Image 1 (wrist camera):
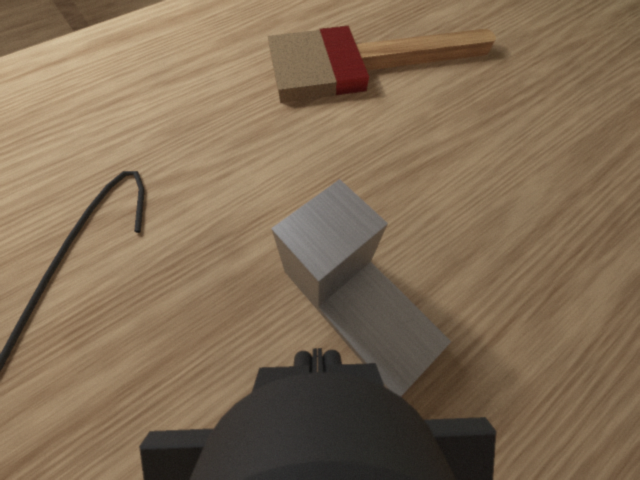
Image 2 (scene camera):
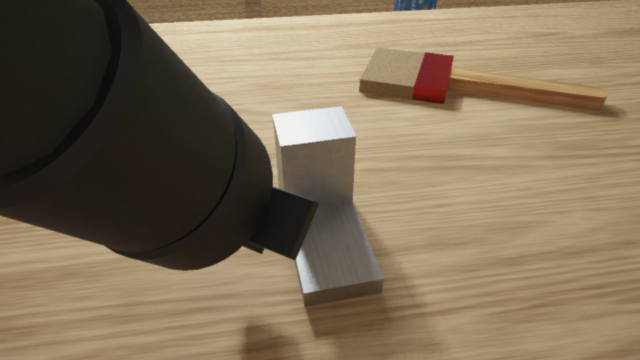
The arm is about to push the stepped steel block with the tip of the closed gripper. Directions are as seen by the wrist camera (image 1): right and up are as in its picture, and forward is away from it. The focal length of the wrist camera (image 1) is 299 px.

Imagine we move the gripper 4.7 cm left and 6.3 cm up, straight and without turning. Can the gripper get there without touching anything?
Yes.

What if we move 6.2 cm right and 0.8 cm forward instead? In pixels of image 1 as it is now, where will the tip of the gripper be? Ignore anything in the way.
(451, 358)

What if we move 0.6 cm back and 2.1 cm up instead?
(317, 321)
